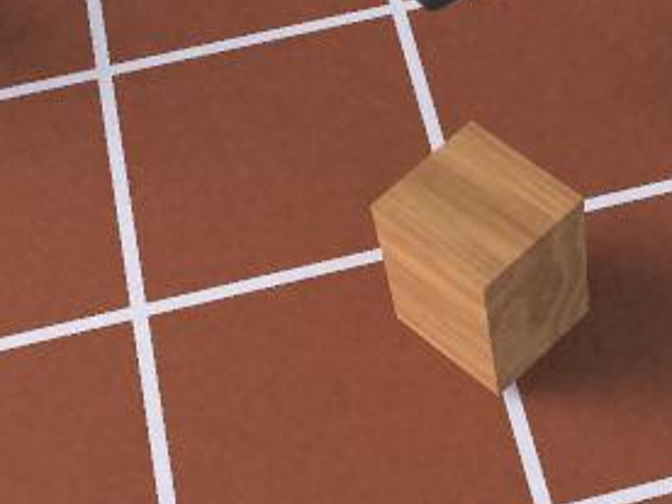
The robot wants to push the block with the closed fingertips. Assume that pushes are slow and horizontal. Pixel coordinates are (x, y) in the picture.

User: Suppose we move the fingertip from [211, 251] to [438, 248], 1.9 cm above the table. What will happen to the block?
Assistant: It slides along with almost no turn.
